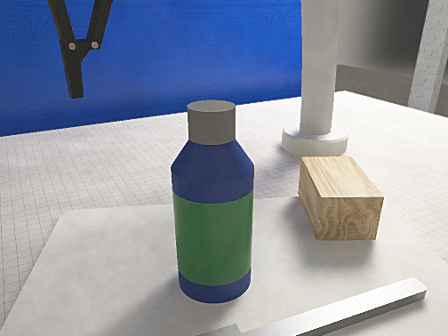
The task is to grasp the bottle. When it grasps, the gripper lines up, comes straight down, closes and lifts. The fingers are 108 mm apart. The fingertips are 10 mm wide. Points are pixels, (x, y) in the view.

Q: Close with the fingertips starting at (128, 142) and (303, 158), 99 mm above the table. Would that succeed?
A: Yes.
